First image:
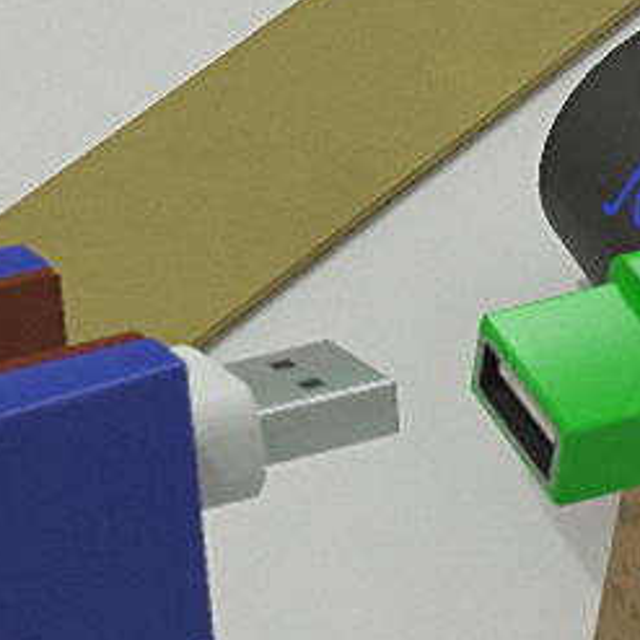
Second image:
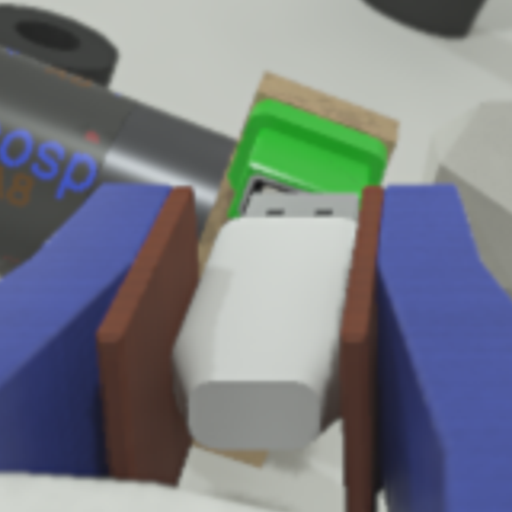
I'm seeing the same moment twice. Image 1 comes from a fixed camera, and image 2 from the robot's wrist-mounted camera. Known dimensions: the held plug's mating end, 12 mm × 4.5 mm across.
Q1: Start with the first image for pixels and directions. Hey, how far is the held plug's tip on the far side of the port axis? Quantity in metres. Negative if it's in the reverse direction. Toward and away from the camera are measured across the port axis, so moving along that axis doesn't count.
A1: -0.0052

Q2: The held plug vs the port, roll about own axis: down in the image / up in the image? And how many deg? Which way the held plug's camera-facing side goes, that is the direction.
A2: up, 21.9 deg

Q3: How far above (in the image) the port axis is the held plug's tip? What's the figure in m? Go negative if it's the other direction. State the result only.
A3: 0.0049

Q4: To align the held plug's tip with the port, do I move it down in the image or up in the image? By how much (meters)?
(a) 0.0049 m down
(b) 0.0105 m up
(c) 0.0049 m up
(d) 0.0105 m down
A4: a
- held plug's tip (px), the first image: (365, 385)
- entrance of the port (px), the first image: (517, 410)
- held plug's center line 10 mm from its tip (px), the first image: (248, 413)
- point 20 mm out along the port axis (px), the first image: (290, 467)
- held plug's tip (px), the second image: (305, 210)
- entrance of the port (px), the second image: (296, 212)
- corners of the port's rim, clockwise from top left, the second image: (255, 177), (350, 212), (336, 247), (241, 212)
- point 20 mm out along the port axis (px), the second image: (276, 285)
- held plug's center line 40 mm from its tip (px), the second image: (257, 400)
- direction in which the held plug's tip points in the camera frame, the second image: [0.00, -0.32, 0.95]
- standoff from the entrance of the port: 0.0144 m
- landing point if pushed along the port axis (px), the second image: (317, 164)
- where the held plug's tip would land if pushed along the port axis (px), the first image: (529, 345)

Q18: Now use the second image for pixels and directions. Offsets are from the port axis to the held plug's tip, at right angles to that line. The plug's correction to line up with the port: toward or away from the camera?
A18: Away

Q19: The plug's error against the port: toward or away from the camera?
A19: Toward

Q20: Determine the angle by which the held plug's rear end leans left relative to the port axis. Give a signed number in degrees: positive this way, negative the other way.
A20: -0.2
